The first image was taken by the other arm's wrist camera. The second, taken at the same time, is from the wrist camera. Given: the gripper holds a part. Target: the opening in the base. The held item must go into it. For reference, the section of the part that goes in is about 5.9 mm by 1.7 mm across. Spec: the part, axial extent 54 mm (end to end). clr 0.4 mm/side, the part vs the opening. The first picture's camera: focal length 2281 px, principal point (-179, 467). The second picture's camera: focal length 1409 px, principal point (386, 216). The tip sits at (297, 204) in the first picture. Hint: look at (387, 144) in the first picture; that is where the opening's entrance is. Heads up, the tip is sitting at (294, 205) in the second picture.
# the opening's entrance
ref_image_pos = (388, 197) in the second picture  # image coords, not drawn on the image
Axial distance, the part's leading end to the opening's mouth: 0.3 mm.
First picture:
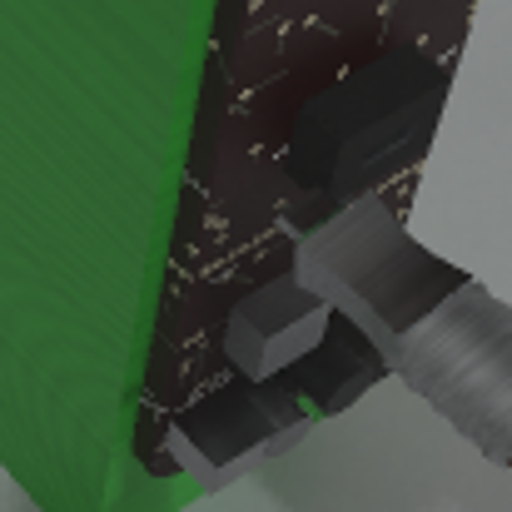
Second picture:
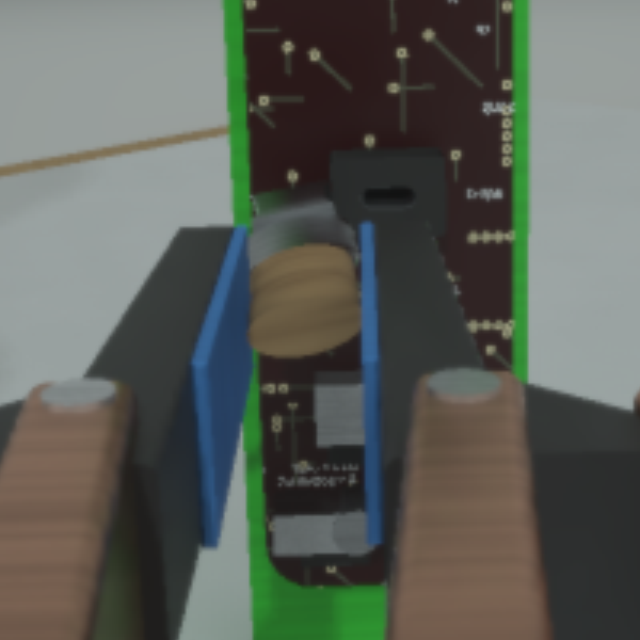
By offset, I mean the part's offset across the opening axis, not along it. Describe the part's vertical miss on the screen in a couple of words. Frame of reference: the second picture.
Too far down
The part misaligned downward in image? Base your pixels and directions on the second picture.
Yes
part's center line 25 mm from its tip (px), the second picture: (299, 251)
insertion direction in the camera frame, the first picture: [-0.57, -0.69, 0.44]
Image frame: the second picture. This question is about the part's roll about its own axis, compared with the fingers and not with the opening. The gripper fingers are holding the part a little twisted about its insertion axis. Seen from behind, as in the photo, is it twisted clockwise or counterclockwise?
Counterclockwise
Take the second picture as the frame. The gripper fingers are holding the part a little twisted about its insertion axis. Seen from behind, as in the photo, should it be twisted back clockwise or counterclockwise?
Clockwise
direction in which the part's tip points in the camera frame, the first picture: [-0.60, -0.66, 0.45]
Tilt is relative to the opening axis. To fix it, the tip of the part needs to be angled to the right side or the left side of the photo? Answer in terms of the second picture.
It needs to be angled to the right side.
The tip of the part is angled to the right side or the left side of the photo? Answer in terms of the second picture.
It is angled to the left side.
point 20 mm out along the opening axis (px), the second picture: (396, 235)
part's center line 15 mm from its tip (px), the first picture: (404, 299)
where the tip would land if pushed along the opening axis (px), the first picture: (295, 203)
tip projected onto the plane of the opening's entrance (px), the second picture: (294, 204)
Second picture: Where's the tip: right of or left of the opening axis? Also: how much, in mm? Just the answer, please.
12 mm left
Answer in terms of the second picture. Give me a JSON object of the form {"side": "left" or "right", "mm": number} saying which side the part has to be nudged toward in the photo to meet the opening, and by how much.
{"side": "right", "mm": 12}
